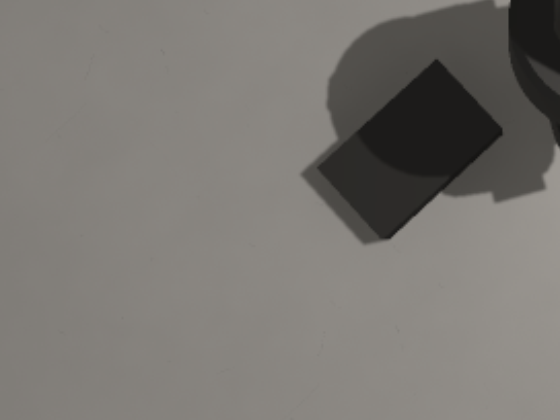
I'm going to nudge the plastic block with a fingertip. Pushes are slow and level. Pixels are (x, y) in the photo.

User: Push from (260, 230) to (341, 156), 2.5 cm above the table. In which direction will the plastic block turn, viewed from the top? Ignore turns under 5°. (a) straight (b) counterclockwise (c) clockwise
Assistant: c
